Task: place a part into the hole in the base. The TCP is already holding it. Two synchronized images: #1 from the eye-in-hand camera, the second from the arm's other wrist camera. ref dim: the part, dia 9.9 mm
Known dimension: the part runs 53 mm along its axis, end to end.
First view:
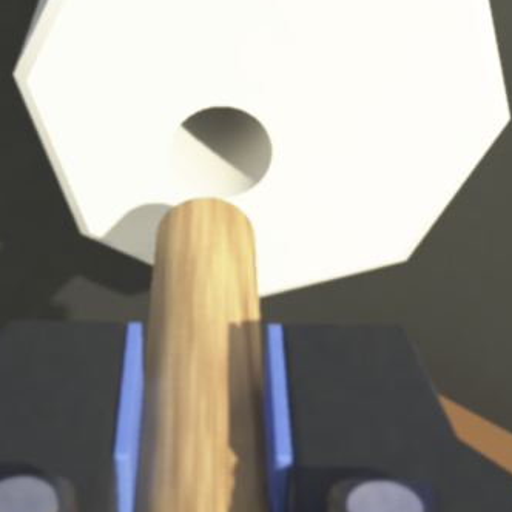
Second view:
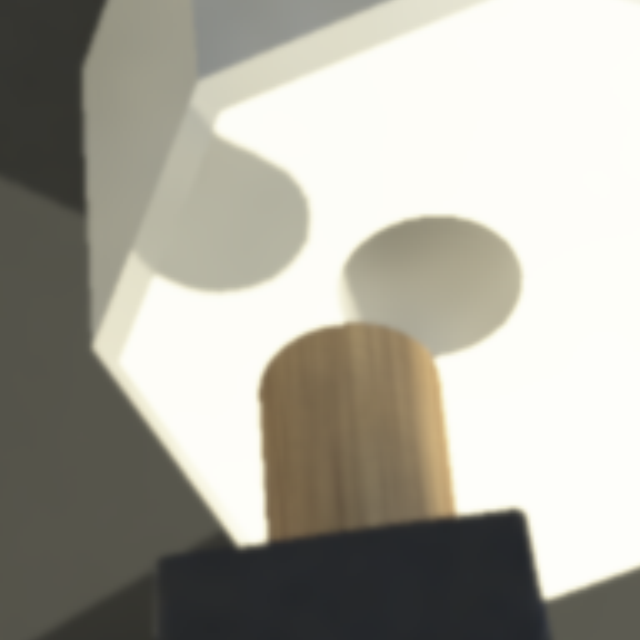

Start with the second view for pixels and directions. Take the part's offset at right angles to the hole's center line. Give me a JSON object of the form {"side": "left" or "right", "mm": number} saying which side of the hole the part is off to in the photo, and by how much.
{"side": "left", "mm": 5.1}
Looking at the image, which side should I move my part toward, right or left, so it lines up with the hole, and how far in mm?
Right, 5.1 mm
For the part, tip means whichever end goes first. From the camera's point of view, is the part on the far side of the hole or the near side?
The near side
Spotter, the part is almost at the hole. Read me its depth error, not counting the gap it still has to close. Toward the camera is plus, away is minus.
+1.5 mm
